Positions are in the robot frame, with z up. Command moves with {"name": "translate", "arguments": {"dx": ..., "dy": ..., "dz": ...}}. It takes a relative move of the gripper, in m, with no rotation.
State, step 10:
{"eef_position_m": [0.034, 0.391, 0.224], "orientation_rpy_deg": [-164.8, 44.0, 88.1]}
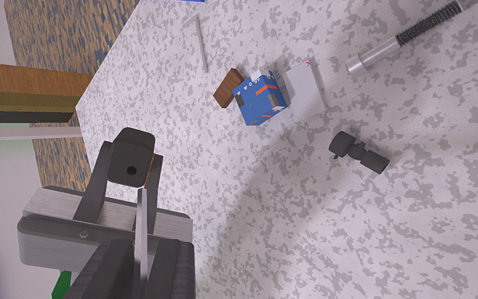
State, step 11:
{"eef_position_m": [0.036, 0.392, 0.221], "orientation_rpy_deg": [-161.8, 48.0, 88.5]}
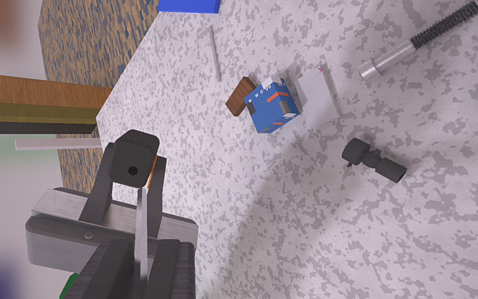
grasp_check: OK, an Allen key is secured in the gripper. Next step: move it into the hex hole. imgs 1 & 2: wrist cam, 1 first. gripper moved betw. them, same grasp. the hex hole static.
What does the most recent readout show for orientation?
[-161.8, 48.0, 88.5]
